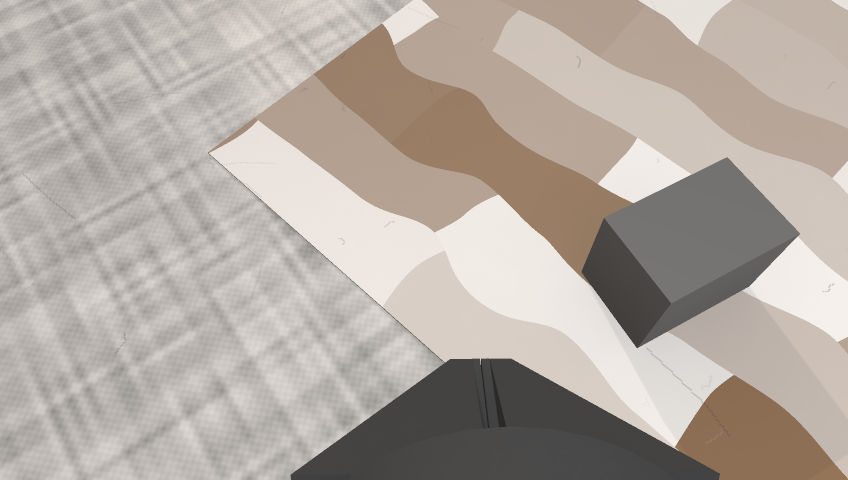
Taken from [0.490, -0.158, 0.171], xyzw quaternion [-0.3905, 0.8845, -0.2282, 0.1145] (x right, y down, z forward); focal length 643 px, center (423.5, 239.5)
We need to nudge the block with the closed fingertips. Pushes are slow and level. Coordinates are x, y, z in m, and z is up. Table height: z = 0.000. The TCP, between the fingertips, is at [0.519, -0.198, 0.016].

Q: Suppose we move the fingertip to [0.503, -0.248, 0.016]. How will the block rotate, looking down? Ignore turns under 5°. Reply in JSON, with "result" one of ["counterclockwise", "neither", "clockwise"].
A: {"result": "counterclockwise"}
